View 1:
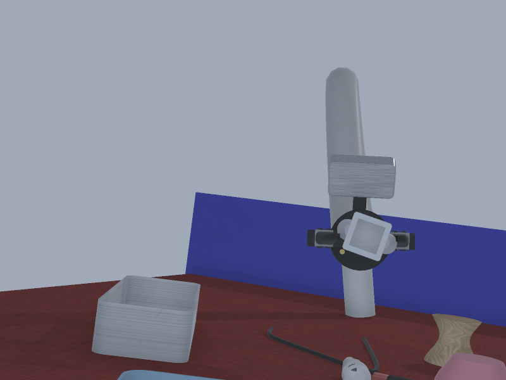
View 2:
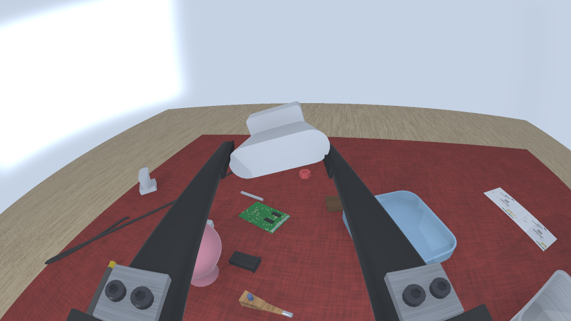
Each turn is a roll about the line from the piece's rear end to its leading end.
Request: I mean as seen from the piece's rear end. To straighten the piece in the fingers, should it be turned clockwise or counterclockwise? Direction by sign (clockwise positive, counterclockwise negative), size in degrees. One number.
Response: 17.9
